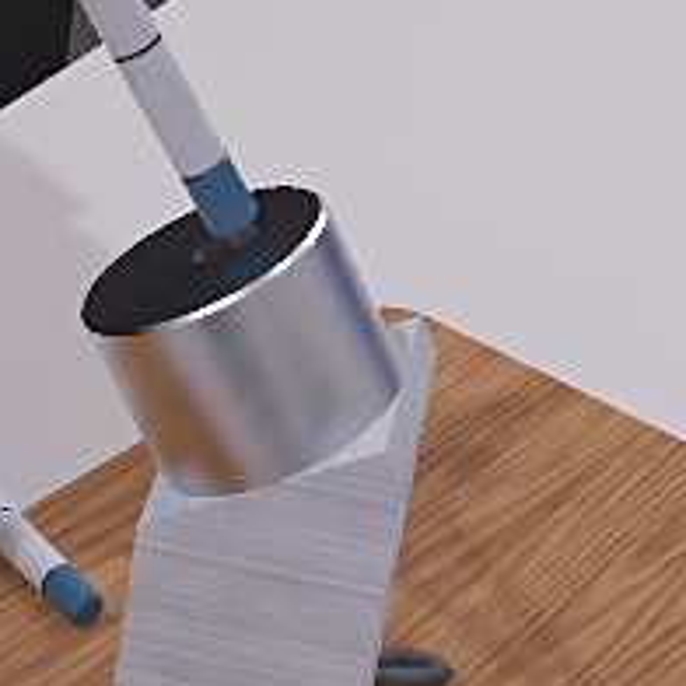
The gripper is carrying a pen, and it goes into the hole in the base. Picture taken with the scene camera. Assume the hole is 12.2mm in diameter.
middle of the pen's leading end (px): x=236, y=224
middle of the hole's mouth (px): x=225, y=244
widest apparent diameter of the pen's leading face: 42 px
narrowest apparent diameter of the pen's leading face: 17 px
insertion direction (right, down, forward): [0.40, 0.85, 0.35]
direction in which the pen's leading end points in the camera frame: [0.44, 0.81, 0.39]
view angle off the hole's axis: 69°
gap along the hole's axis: 2 mm
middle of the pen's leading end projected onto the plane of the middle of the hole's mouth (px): x=242, y=235
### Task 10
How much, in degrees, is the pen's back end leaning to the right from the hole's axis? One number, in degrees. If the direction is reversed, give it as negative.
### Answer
-3
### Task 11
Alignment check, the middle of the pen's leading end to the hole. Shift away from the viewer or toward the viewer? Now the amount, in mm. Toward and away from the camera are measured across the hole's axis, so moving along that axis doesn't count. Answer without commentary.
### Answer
0 mm
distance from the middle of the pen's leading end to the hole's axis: 3 mm
